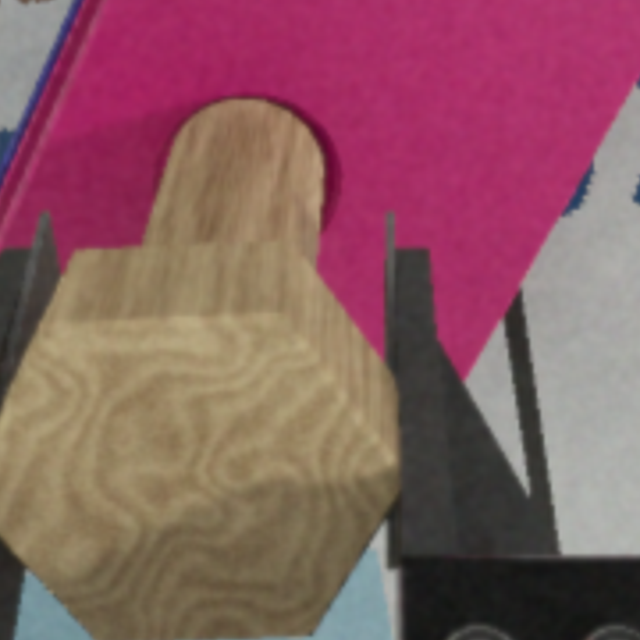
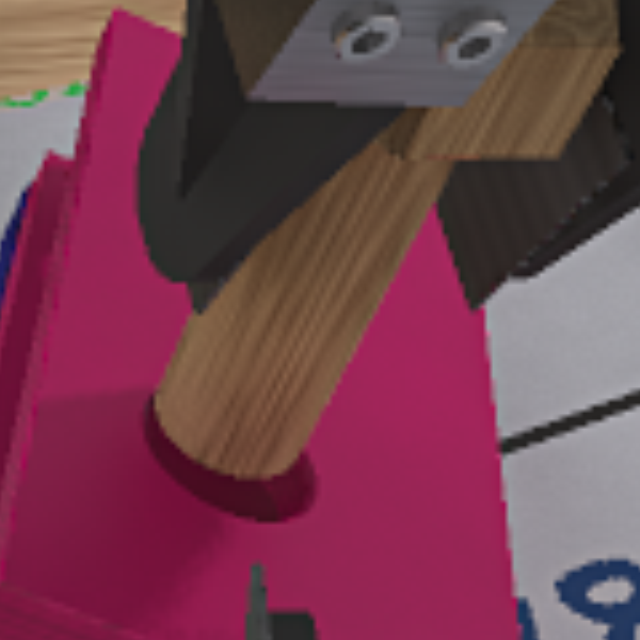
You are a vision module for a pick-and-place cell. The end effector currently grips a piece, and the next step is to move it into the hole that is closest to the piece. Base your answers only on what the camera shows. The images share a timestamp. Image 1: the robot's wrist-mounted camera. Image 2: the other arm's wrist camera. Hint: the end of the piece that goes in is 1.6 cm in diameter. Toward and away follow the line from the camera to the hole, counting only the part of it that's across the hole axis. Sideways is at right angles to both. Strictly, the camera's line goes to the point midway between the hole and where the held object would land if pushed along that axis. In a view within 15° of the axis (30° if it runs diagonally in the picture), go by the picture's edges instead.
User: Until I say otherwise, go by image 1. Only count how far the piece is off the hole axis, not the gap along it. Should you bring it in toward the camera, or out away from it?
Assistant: Out away from it
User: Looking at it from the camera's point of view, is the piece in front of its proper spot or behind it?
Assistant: front
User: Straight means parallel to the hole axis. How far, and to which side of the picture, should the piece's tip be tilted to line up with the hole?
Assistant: 8° to the left
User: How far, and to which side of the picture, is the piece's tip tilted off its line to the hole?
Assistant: 8° to the right
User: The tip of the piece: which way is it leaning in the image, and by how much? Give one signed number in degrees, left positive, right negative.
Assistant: -8°
